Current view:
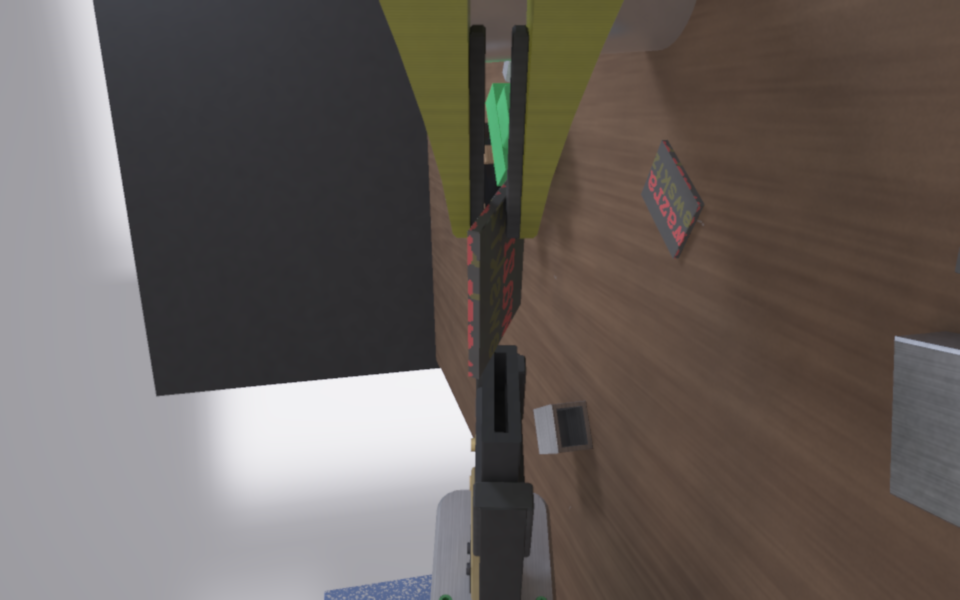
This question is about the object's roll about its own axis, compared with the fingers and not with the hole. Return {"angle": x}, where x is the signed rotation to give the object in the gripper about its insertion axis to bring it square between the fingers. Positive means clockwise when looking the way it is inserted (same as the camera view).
{"angle": -21}
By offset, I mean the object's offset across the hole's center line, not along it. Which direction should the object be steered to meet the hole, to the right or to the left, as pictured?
It should be steered to the right.
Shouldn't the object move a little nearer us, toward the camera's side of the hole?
No
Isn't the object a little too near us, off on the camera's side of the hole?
Yes
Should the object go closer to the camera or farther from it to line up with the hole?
Farther
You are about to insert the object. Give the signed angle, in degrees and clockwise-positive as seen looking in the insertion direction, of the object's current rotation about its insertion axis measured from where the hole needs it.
+21°
